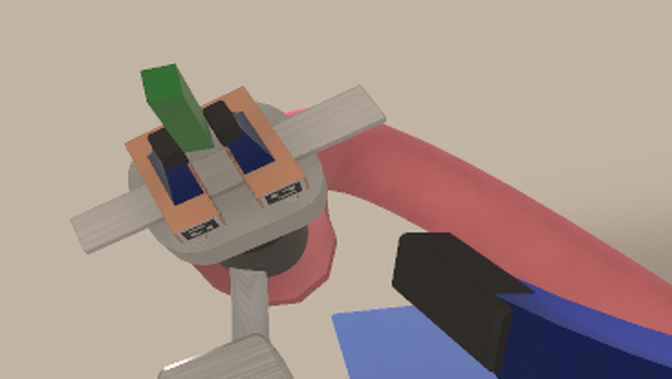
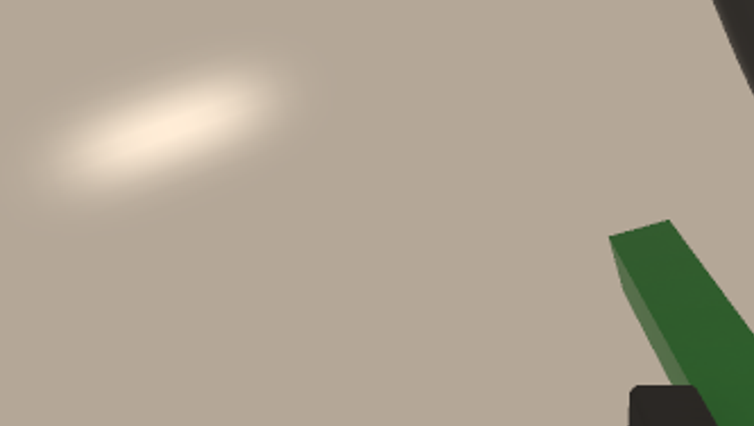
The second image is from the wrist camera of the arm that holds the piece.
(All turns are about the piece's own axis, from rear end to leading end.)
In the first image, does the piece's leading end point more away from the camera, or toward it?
toward
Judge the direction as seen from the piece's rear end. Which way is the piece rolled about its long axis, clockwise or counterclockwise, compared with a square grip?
counterclockwise
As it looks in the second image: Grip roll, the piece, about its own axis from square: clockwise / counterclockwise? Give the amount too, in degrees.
counterclockwise, 17°
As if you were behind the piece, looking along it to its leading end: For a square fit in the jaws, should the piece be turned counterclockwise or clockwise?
clockwise
